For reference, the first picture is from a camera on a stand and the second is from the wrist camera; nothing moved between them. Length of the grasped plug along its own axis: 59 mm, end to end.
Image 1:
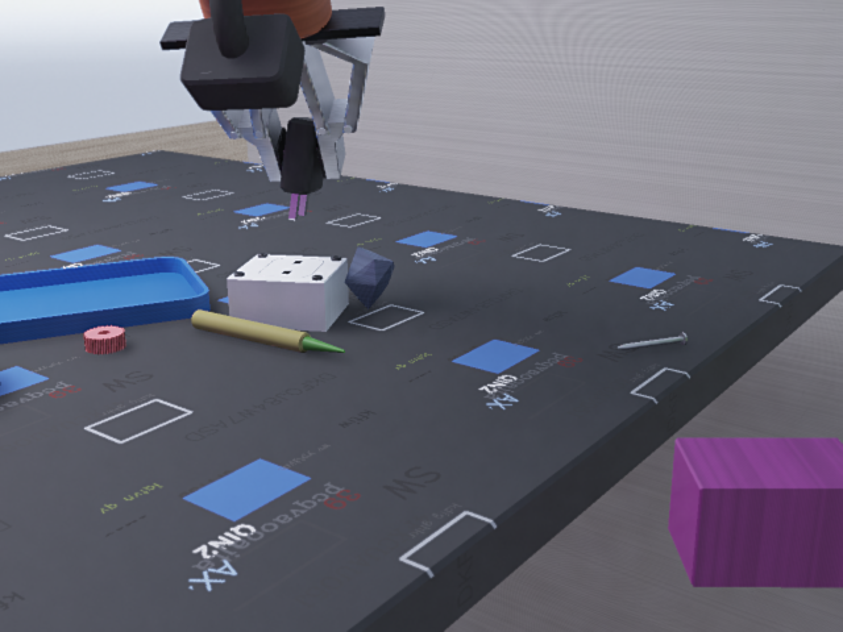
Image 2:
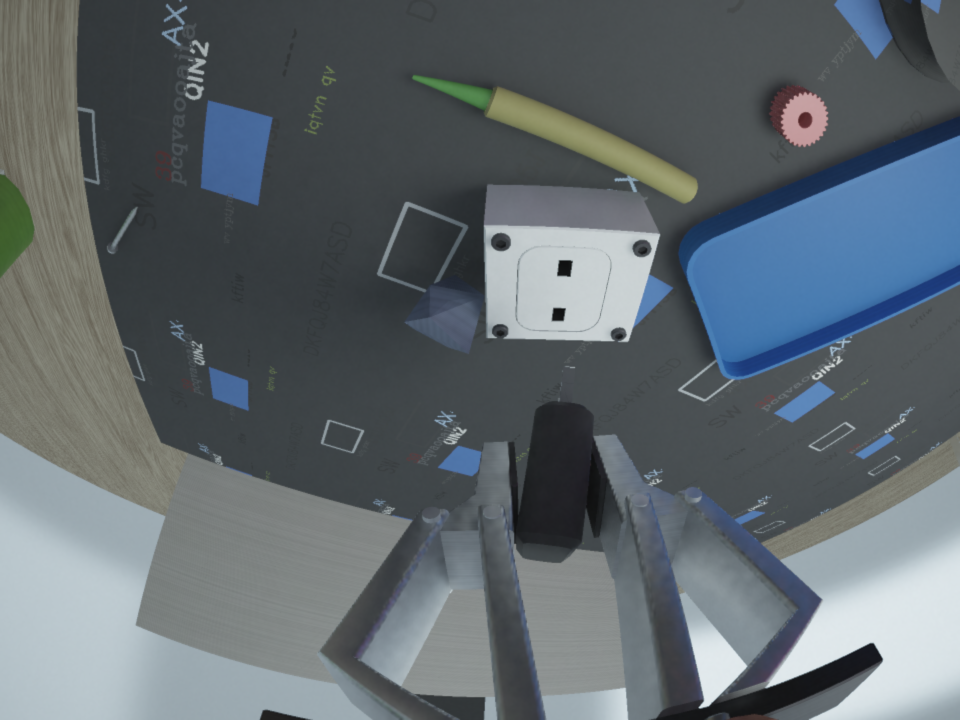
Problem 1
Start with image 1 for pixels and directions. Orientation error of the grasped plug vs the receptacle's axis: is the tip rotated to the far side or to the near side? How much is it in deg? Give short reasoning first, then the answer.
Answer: If it were straight, the grasped plug would be seen about 77° from end-on
It's seen about 82° from end-on
Its rear end leans 82 - 77 = 5° to the far side, so its tip points to the near side
Answer: 5° to the near side
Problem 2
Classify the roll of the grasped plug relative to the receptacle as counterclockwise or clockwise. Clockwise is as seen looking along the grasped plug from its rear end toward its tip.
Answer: counterclockwise
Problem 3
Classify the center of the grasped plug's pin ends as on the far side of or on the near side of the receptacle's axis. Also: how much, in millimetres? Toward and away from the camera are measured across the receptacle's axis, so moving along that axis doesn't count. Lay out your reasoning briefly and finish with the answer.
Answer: Image 1: tip at (297, 217), receptacle at (292, 267)
Image 2: tip at (565, 387), receptacle at (561, 292)
Let g be the gap along the axis, d the offset away from image 1's camera, and s the offset to the right in image 1
s ≈ 4.8 mm
In image 1 it looks 30.1 mm out along the axis: 0.96 g + 0.27 d = 30.1
In image 2 it looks 33.5 mm out along the axis: 0.66 g + 0.75 d + 0.09 s = 33.5
Solving: g = 25.2 mm, d = 21.9 mm
Answer: 21.9 mm to the far side
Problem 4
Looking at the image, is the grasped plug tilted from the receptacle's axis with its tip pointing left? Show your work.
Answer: Tip at (297, 217)
50 mm back along its center line: (308, 135)
If it were straight, that would be at (293, 134)
The difference has a component of 14.6 px right
At about 1.69 px/mm, that's 14.6 / 1.69 = 8.6 mm
Its rear end leans asin(8.6 / 50) = 10° that way, so its tip points left
Answer: yes
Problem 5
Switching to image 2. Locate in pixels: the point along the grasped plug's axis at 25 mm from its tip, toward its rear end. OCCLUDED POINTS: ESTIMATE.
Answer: (558, 451)
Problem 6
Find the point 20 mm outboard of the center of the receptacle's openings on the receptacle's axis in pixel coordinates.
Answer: (566, 333)
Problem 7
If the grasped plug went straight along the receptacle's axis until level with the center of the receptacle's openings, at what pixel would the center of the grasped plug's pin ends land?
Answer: (561, 335)
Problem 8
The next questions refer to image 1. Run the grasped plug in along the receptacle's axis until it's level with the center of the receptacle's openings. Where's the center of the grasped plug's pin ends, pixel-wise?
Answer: (299, 257)
